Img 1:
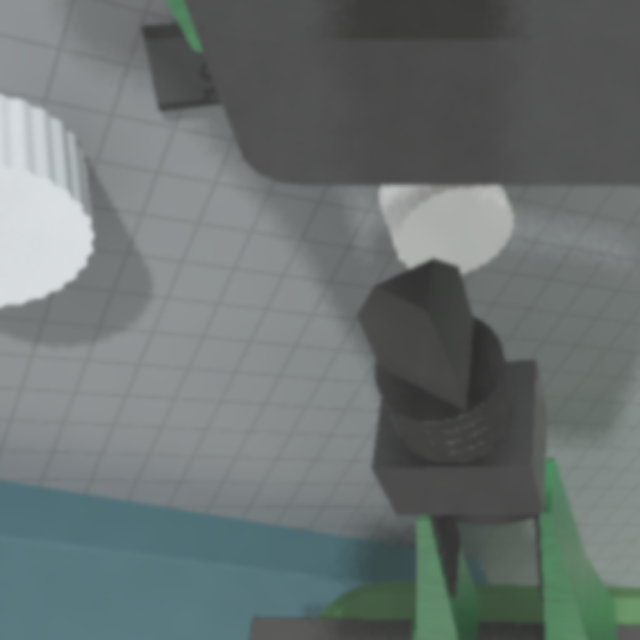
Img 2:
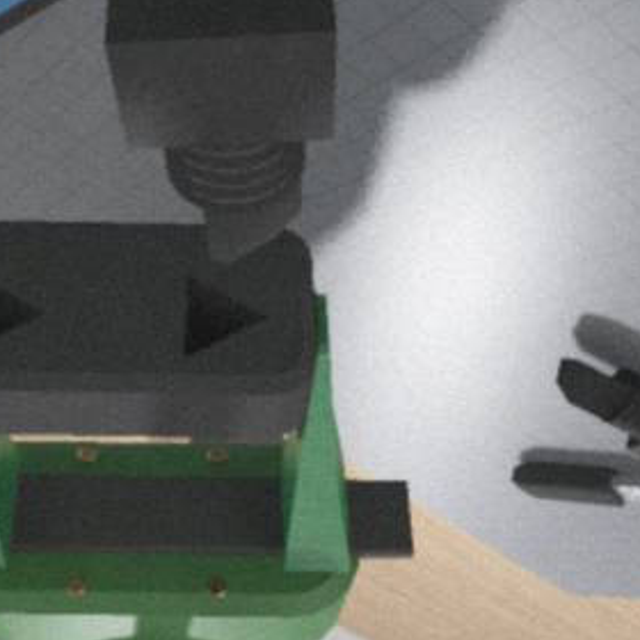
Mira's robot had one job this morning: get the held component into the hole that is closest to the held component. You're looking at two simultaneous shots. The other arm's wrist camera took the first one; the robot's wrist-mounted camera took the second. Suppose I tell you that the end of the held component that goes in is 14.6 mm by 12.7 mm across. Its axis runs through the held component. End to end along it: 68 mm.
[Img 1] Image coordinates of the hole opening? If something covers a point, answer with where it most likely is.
[421, 105]

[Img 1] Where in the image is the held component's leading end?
[411, 284]

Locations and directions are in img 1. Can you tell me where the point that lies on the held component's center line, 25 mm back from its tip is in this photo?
[447, 387]

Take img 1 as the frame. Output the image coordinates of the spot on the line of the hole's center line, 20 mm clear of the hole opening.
[440, 228]

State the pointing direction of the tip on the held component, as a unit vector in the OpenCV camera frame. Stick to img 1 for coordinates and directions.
[-0.08, -0.56, -0.83]

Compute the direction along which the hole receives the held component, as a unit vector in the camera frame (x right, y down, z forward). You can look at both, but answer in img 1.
[0.00, -0.56, -0.83]

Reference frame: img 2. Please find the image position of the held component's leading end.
[242, 239]

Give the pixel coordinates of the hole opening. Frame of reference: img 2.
[212, 316]

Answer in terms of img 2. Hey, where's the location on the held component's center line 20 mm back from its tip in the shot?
[235, 151]

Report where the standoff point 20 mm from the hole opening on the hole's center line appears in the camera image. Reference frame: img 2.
[213, 250]

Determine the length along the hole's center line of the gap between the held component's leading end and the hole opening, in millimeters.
27.4

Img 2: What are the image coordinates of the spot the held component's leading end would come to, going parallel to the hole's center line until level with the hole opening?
[237, 331]

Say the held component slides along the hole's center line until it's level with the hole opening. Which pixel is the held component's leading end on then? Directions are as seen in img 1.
[377, 124]

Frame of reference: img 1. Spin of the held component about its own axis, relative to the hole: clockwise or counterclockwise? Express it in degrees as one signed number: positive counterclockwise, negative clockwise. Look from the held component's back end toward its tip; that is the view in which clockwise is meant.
+1.3

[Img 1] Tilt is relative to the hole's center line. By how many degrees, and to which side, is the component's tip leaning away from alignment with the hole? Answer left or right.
4.5 degrees, left

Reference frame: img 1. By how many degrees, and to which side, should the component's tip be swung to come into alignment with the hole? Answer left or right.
4.5 degrees, right

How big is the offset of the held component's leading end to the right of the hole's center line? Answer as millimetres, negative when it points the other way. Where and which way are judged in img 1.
-4.6

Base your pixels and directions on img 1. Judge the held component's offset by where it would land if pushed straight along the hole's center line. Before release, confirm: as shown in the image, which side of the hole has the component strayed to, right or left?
Left

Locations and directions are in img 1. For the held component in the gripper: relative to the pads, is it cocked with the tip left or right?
Left

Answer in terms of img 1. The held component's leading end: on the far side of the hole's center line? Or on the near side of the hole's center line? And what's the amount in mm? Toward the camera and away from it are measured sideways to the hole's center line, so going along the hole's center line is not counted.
1.8 mm to the near side

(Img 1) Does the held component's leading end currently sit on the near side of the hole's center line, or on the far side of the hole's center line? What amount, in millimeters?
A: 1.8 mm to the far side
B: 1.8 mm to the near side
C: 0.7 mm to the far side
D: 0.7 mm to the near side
B

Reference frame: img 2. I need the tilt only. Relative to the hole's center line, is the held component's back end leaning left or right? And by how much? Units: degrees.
4.6° left

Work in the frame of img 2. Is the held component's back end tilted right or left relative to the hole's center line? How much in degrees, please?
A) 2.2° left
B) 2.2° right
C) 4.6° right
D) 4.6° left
D

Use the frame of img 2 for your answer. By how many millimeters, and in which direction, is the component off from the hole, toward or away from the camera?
2.7 mm toward the camera

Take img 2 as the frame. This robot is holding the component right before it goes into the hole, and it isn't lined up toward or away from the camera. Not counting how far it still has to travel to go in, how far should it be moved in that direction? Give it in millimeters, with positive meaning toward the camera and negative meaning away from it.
-2.7 mm
